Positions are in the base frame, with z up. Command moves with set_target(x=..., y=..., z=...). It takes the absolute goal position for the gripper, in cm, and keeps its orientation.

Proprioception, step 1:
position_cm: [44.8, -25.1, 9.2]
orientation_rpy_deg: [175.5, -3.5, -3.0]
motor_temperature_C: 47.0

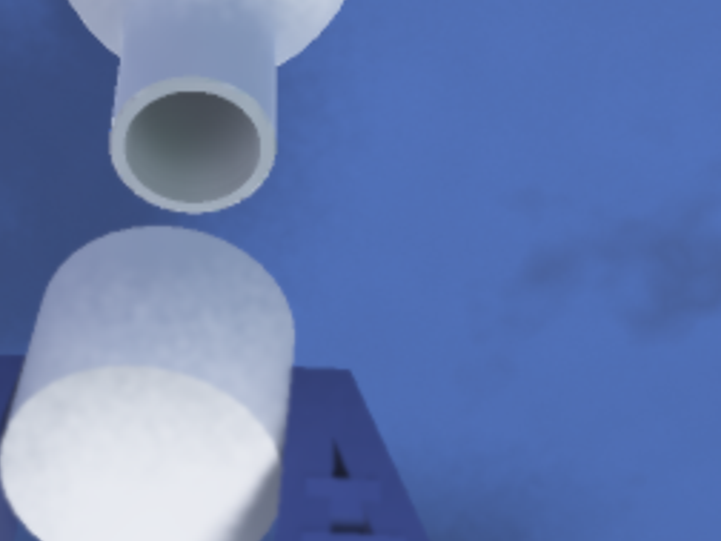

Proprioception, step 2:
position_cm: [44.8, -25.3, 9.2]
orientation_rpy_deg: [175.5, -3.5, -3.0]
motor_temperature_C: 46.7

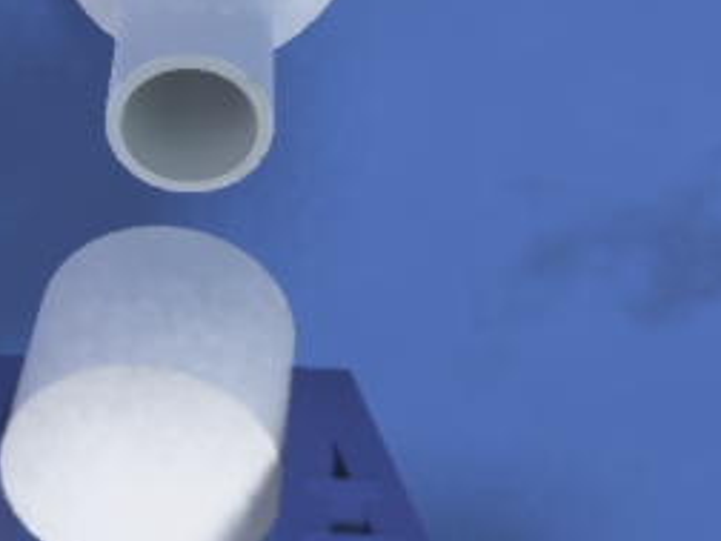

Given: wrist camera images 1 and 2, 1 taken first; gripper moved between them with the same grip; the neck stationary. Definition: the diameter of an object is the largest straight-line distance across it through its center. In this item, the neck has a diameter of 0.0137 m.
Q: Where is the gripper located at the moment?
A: [44.8, -25.3, 9.2]
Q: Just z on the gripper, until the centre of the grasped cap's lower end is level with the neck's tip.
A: set_target(x=44.8, y=-25.3, z=6.8)
